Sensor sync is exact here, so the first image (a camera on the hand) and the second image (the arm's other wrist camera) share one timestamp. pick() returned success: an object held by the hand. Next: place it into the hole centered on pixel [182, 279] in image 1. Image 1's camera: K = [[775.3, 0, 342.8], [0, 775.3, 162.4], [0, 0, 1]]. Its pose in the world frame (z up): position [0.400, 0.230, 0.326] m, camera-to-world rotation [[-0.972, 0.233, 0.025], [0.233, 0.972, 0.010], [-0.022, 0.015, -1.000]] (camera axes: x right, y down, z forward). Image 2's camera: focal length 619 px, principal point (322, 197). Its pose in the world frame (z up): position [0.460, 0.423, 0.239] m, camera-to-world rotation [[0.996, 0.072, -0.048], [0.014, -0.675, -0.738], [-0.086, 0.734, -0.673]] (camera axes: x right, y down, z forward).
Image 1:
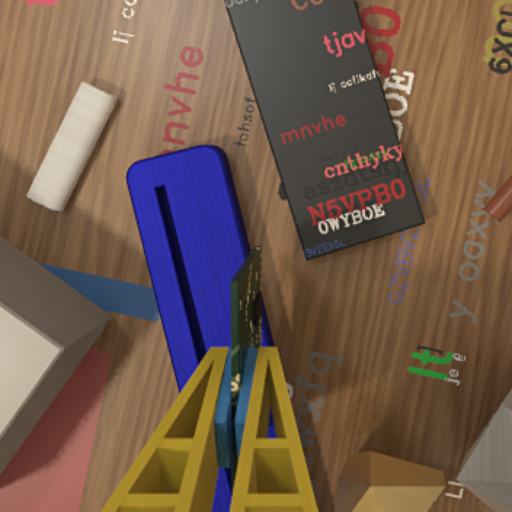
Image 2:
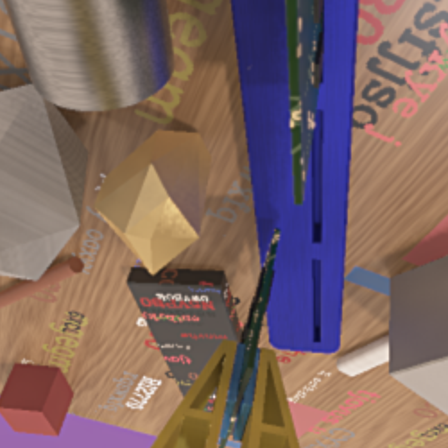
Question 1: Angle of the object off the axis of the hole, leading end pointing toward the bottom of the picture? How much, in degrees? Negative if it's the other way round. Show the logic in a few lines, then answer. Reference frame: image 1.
Leading end at (259, 341)
30 mm back along its center line: (243, 381)
If it were straight, that would be at (240, 375)
The difference has a component of 5.7 px toward the bottom of the picture
At about 4.71 px/mm, that's 5.7 / 4.71 = 1.2 mm
Its tail end leans asin(1.2 / 30) = 2° that way, so its leading end points toward the top of the picture
Answer: -2
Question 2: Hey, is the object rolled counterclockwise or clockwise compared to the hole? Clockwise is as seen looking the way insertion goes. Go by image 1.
Clockwise
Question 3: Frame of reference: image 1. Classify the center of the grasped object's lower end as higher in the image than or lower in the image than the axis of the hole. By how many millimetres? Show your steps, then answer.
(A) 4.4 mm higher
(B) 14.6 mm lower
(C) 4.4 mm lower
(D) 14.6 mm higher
Leading end at (259, 341), hole at (182, 279)
Gap along the axis ≈ 4.5 mm
Pushed straight in, it lands at (261, 336)
Its miss has a component of 56.9 px toward the bottom of the picture
Scale that way ≈ 3.89 px/mm
Offset = 56.9 / 3.89 = 14.6 mm
Answer: B
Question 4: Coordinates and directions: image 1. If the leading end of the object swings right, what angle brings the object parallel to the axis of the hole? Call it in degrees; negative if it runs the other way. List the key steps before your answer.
Leading end at (259, 341)
30 mm back along its center line: (243, 381)
If it were straight, that would be at (240, 375)
The difference has a component of 3.1 px right
At about 4.71 px/mm, that's 3.1 / 4.71 = 0.7 mm
Its tail end leans asin(0.7 / 30) = 1° that way, so its leading end points left
Answer: +1
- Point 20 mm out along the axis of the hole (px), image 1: (162, 293)
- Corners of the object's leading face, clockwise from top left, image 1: (255, 247), (261, 247), (262, 433), (256, 433)
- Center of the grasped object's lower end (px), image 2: (262, 279)
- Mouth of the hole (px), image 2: (317, 305)
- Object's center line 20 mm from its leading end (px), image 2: (250, 336)
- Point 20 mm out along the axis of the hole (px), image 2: (310, 361)
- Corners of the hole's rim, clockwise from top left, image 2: (312, 259), (321, 260), (320, 343), (313, 342)
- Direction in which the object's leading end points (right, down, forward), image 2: [0.10, -0.70, 0.70]
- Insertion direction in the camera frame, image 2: [0.09, -0.73, 0.67]
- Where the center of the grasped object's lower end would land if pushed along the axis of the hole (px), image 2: (264, 266)
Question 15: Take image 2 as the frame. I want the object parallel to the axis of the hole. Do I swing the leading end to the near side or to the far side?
Near side
